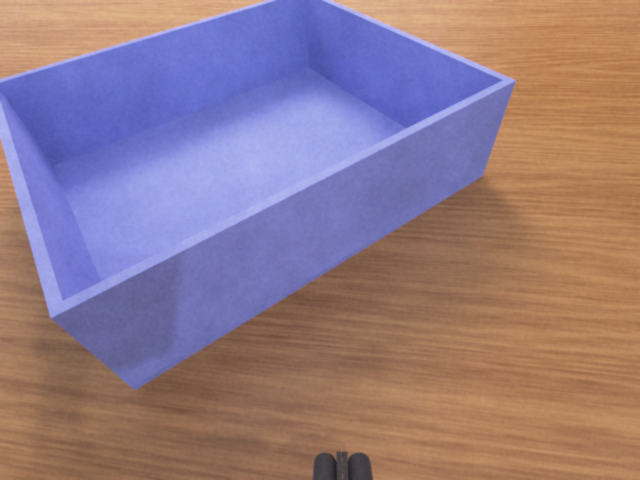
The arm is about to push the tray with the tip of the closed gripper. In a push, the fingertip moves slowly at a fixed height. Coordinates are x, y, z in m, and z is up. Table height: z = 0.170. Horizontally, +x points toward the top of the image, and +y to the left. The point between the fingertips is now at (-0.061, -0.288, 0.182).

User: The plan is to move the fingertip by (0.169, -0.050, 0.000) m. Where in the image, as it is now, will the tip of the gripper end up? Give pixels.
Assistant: (417, 139)

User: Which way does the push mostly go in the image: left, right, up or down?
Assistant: up

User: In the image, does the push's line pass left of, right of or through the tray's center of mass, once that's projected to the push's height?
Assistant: Right of it

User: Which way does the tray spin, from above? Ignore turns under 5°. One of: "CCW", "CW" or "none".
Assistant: CCW
